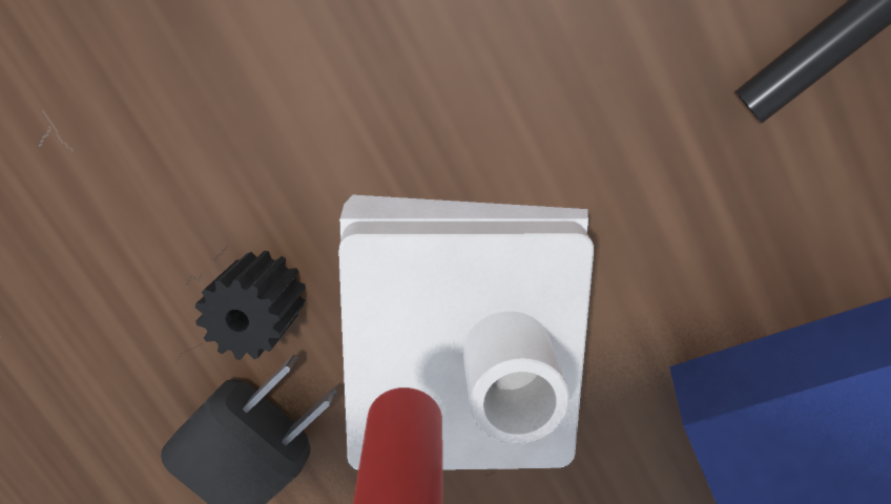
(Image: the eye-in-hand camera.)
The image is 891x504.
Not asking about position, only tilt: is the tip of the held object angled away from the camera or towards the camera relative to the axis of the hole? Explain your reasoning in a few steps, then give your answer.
Tip at (405, 416)
20 mm back along its center line: (399, 491)
If it were straight, that would be at (404, 494)
The difference has a component of 3.4 px towards the camera
At about 5.6 px/mm, that's 3.4 / 5.6 = 0.6 mm
Its tail end leans asin(0.6 / 20) = 2° that way, so its tip points away from the camera
So: Away
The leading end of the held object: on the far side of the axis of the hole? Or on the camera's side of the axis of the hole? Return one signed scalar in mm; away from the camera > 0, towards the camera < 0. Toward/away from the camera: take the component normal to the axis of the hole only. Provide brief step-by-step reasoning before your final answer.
Tip at (405, 416), hole at (519, 403)
Gap along the axis ≈ 11.9 mm
Pushed straight in, it lands at (405, 379)
Its miss has a component of 37.7 px towards the camera
Scale that way ≈ 4.6 px/mm
Offset = 37.7 / 4.6 = 8.2 mm
So: -8.2
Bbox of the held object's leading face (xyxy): [375, 390, 434, 441]
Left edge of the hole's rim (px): (483, 407)
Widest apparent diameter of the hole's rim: 73 px
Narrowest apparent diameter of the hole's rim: 62 px
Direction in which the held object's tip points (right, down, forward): [-0.01, -0.34, 0.94]
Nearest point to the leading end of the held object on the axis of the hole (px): (529, 441)
